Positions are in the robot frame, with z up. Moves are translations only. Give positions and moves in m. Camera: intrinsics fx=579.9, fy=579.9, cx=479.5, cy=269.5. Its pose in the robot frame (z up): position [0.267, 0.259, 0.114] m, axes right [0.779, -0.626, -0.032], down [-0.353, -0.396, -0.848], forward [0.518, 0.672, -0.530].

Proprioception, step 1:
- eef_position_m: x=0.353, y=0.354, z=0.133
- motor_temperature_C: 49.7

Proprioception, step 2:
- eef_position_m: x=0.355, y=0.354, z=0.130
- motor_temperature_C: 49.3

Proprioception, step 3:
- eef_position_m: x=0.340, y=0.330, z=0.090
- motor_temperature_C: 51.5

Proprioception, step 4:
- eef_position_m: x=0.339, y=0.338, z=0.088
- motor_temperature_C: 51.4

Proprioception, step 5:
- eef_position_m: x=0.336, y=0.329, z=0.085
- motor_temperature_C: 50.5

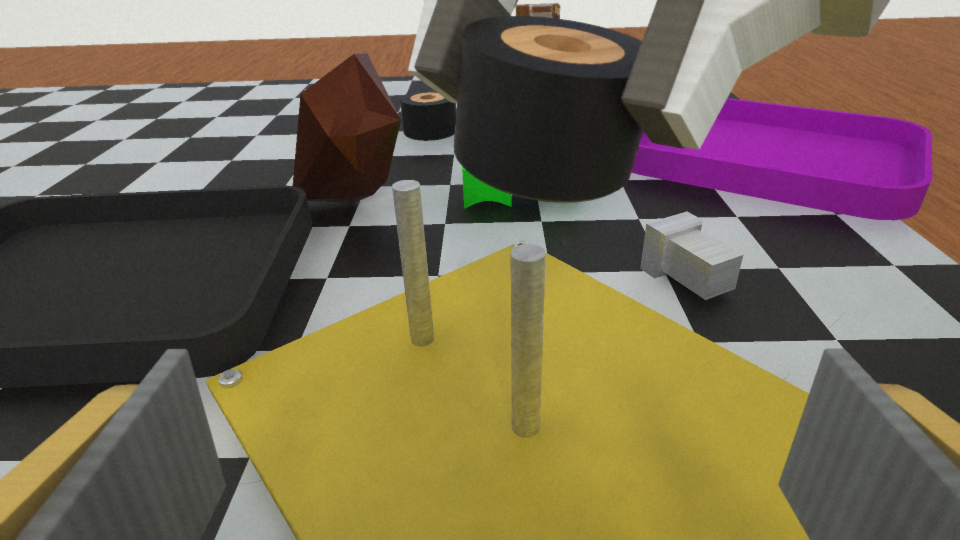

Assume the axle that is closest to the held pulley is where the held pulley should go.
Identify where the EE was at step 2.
x=0.355, y=0.354, z=0.130
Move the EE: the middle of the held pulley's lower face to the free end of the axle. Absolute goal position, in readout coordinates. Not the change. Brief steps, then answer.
Now at x=0.336, y=0.329, z=0.085
Move by x=-0.002, y=0.001, z=-0.020
x: 0.336 - 0.002 = 0.334
y: 0.329 + 0.001 = 0.330
z: 0.085 - 0.020 = 0.065
Final answer: x=0.334, y=0.330, z=0.065
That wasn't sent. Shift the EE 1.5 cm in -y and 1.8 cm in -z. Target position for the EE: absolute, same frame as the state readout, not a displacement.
x=0.336, y=0.314, z=0.067
